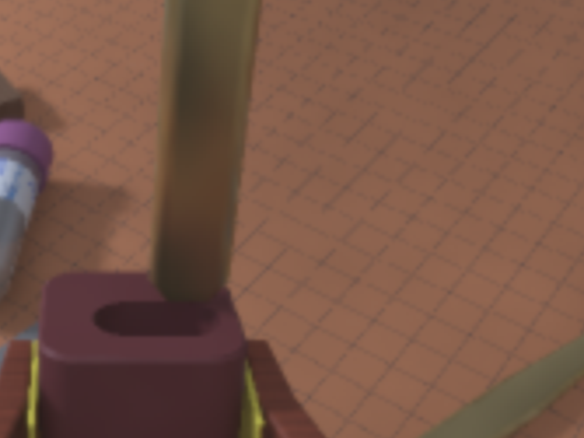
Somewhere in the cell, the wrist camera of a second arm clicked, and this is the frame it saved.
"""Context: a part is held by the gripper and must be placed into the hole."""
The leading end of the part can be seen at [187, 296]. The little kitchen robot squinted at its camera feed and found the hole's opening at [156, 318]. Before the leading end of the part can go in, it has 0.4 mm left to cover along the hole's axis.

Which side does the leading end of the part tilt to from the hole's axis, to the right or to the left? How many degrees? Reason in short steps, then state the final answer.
Leading end at [187, 296]
30 mm back along its center line: [201, 138]
If it were straight, that would be at [196, 131]
The difference has a component of 4.6 px to the right
At about 6.16 px/mm, that's 4.6 / 6.16 = 0.7 mm
Its rear end leans asin(0.7 / 30) = 1° that way, so its leading end points to the left
Answer: left, 1°
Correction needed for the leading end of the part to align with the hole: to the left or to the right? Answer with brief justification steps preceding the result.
Leading end at [187, 296], hole at [156, 318]
Gap along the axis ≈ 0.4 mm
Pushed straight in, it lands at [186, 298]
Its miss has a component of 29.4 px to the right
Scale that way ≈ 5.7 px/mm
Offset = 29.4 / 5.7 = 5.2 mm
Answer: left
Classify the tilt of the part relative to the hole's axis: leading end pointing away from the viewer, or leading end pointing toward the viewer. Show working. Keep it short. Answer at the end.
If it were straight, the part would be seen about 66° from end-on
It's seen about 59° from end-on
Its rear end leans 66 - 59 = 7° toward the viewer, so its leading end points away from the viewer
Answer: away
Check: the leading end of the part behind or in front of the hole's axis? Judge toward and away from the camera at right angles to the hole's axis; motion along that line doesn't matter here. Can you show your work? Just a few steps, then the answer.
Leading end at [187, 296], hole at [156, 318]
Gap along the axis ≈ 0.4 mm
Pushed straight in, it lands at [186, 298]
Its miss has a component of 21.4 px away from the viewer
Scale that way ≈ 2.41 px/mm
Offset = 21.4 / 2.41 = 8.9 mm
Answer: behind
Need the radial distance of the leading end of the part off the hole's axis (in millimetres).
10.3 mm
